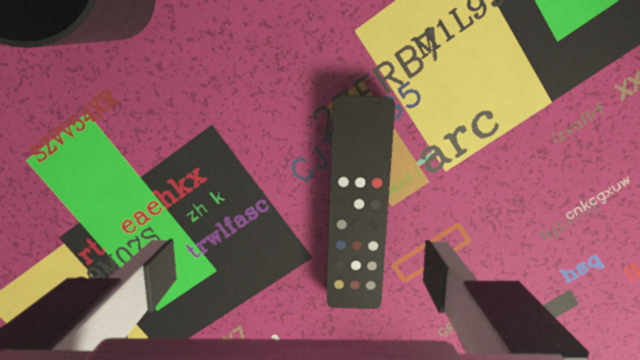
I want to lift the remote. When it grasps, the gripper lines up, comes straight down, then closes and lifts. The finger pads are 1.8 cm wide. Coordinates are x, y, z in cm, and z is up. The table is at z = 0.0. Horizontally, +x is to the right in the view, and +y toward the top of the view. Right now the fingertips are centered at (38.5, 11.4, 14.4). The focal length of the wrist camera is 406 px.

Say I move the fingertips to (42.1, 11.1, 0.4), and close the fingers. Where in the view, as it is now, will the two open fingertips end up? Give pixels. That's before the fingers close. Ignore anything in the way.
(289, 185) and (426, 185)

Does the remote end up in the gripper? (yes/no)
yes
